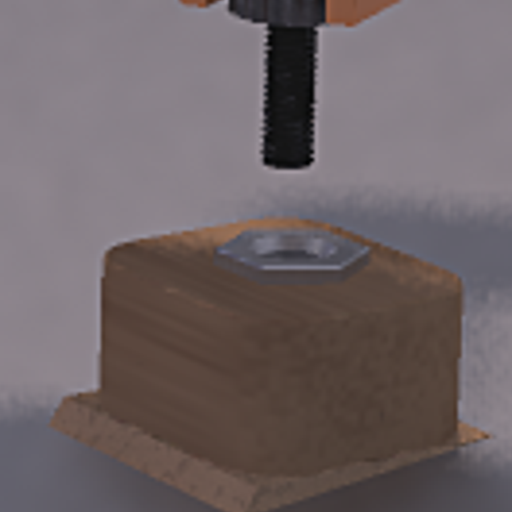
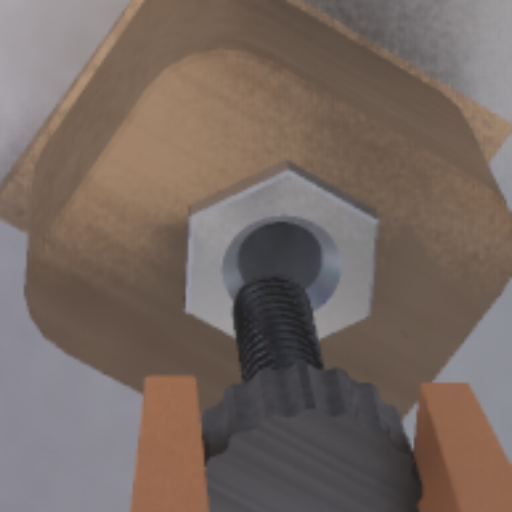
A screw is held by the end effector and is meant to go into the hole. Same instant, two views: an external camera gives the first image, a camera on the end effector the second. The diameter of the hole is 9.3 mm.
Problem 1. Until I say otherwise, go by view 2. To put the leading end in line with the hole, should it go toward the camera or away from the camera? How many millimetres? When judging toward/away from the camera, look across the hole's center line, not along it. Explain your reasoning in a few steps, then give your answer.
View 2: leading end at (270, 306), hole at (281, 268)
View 1: leading end at (287, 163), hole at (292, 247)
Let g be the gap along the axis, d the offset away from view 2's camera, and s the offset to the right in view 2
s ≈ -1.8 mm
In view 2 it looks 3.4 mm out along the axis: 0.53 g + 0.85 d + 0.01 s = 3.4
In view 1 it looks 12.5 mm out along the axis: 0.96 g - 0.28 d - 0.04 s = 12.5
Solving: g = 11.9 mm, d = -3.4 mm
Answer: Away, 3.4 mm

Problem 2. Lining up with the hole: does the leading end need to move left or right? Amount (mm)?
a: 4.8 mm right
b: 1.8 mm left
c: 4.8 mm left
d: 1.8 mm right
d
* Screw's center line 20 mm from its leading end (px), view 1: (291, 33)
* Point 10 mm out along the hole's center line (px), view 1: (294, 182)
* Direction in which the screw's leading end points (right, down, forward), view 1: [-0.04, 0.97, 0.24]
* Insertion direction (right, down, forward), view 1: [-0.04, 0.97, 0.24]
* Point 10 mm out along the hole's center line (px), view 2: (292, 322)
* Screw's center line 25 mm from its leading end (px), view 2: (301, 472)
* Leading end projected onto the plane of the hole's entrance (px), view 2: (259, 243)
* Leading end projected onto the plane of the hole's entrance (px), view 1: (284, 240)

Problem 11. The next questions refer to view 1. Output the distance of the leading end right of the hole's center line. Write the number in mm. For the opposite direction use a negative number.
-1.3

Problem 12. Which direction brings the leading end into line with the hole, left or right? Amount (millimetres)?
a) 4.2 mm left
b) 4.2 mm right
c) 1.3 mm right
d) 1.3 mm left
c
